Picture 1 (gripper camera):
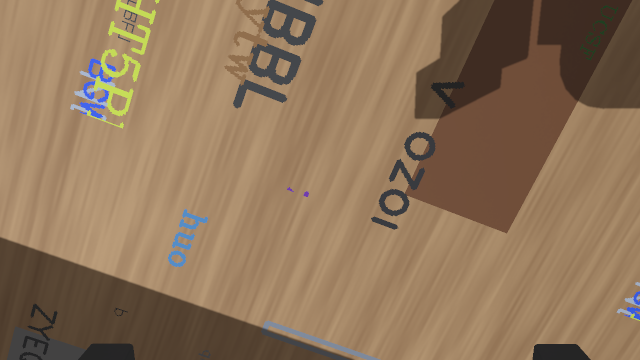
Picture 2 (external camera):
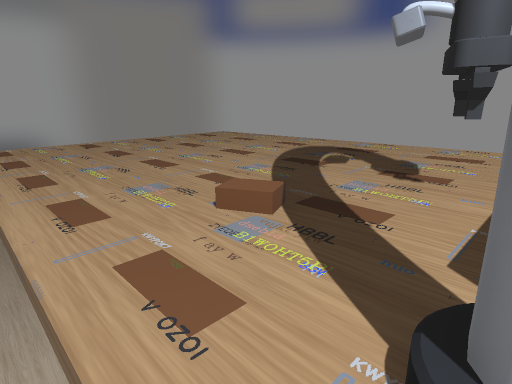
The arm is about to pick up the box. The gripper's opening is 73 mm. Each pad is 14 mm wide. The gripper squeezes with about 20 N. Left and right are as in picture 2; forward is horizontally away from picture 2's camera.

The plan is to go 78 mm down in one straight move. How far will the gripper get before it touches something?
All the way
